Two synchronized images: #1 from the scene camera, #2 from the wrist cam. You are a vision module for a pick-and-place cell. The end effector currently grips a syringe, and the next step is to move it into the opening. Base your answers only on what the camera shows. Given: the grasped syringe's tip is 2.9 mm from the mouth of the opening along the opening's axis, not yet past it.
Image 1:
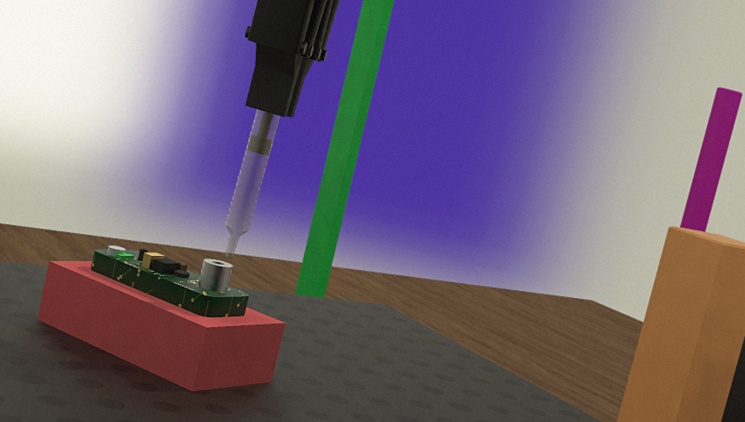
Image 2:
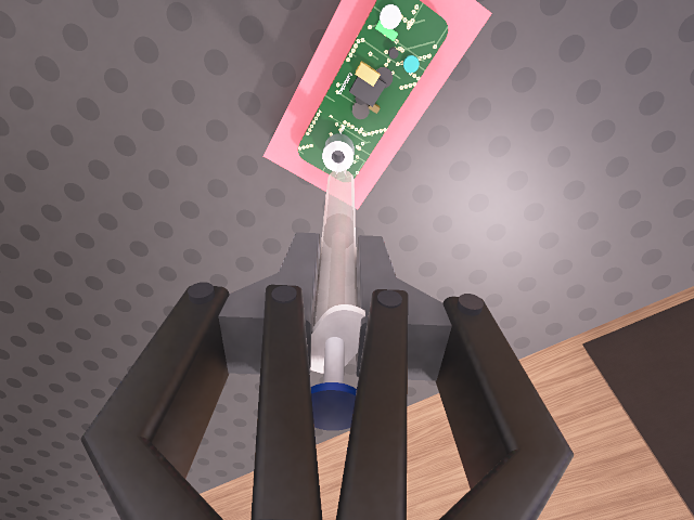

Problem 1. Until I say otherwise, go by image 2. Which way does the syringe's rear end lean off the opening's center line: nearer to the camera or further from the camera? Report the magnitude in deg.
2 degrees further

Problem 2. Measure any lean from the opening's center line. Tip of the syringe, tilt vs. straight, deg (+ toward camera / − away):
2°

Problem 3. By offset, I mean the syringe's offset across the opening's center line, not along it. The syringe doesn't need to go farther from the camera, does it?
No, it doesn't.

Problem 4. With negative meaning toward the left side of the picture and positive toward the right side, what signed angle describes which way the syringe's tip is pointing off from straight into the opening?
-2°

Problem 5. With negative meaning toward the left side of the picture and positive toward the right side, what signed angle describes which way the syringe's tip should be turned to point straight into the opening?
+2°

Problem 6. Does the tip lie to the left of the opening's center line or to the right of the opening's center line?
Right

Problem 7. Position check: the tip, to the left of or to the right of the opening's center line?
Right
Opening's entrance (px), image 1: (218, 263)
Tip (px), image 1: (228, 257)
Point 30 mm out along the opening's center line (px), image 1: (235, 189)
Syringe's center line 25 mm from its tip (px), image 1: (245, 196)
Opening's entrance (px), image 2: (338, 156)
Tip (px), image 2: (341, 168)
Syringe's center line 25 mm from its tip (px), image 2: (340, 198)
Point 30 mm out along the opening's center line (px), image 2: (333, 187)
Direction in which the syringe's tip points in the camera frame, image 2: [0.00, -0.58, 0.82]
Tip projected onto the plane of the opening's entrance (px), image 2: (341, 165)
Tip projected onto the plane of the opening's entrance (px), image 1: (226, 264)
